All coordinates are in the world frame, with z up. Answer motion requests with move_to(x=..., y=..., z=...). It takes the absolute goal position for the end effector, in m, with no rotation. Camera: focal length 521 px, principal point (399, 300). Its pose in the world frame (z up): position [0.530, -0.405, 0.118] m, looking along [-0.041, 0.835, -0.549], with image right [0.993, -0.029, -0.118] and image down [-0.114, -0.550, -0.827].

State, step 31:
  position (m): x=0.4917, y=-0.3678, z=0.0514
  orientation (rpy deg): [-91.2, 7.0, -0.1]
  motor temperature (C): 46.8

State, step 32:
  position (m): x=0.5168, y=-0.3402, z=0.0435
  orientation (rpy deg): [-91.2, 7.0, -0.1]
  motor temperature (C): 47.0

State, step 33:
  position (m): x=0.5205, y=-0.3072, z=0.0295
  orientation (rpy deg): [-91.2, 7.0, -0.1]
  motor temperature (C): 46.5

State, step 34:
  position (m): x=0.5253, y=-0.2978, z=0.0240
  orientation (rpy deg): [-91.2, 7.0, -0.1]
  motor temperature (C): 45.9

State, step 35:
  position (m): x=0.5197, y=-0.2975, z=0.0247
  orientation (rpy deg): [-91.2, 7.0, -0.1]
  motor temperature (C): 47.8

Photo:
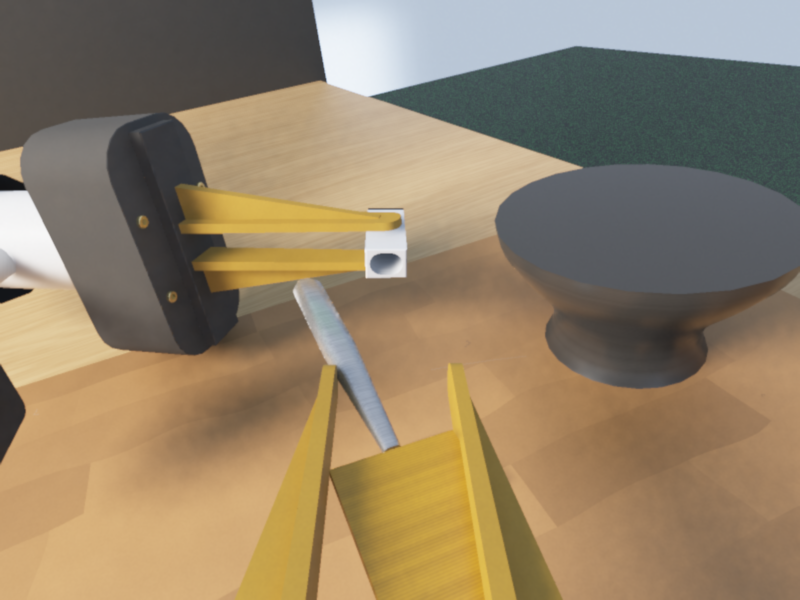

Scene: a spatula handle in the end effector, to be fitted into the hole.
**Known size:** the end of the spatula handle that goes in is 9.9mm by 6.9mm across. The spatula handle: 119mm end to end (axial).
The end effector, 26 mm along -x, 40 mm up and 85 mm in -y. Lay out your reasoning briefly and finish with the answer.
Now at x=0.5197, y=-0.2975, z=0.0247
Move by x=-0.0260, y=-0.0850, z=0.0400
x: 0.5197 - 0.0260 = 0.4937
y: -0.2975 - 0.0850 = -0.3825
z: 0.0247 + 0.0400 = 0.0647
So: move_to(x=0.4937, y=-0.3825, z=0.0647)
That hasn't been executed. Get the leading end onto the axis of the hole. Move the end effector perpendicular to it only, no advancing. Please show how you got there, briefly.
Now at x=0.5197, y=-0.2975, z=0.0247
Move by x=0.0281, y=0.0000, z=-0.0010
x: 0.5197 + 0.0281 = 0.5478
y: -0.2975 + 0.0000 = -0.2975
z: 0.0247 - 0.0010 = 0.0237
So: move_to(x=0.5478, y=-0.2975, z=0.0237)
